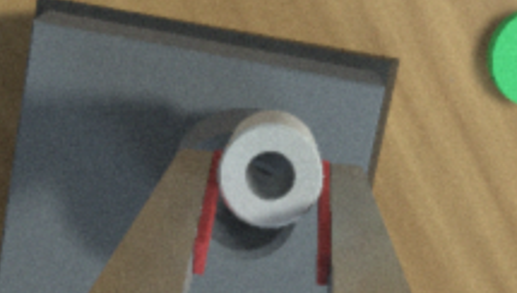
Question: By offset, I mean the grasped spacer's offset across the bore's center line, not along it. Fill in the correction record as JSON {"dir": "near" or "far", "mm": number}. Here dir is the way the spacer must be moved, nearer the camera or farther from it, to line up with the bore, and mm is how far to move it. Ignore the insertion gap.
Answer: {"dir": "far", "mm": 11.2}
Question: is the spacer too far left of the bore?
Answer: no
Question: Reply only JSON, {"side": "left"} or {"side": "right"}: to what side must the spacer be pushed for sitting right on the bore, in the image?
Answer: {"side": "left"}
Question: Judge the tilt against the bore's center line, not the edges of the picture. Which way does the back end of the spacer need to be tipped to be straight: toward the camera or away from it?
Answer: The back end needs to be tipped away from the camera.
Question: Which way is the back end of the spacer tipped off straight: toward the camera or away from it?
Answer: The back end is tipped toward the camera.
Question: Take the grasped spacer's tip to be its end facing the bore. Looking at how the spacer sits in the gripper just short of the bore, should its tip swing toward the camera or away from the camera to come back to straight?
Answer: Its tip should swing 8° toward the camera.
